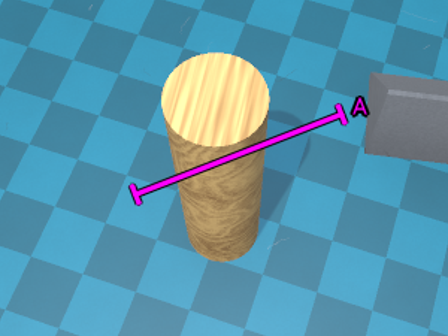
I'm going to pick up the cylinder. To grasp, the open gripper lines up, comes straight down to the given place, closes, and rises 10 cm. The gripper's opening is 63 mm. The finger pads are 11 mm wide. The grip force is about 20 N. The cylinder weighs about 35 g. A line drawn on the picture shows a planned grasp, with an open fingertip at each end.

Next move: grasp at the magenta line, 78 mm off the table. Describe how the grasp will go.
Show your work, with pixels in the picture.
Open fingertips: (135, 194) and (341, 114)
Way in: clear.
The fingers overlap it by 22 mm from their tips.
Width at the pads: 27 mm
Once gripped, the pads press on it about 5° from head-on.
Weight: about 35 g
Center of mass: (219, 176), 8 mm horizontally from the middle of where it's gripped
The pads can hold that.
Answer: It's held firmly, and lifts cleanly.
